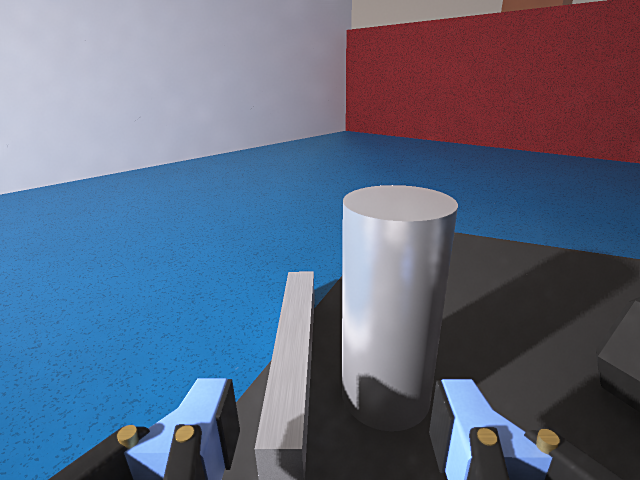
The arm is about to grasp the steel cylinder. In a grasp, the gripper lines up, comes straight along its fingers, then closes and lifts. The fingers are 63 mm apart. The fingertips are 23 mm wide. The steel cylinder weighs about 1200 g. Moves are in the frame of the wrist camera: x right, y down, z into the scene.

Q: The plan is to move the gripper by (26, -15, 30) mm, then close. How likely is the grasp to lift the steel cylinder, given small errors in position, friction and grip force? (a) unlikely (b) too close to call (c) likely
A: a
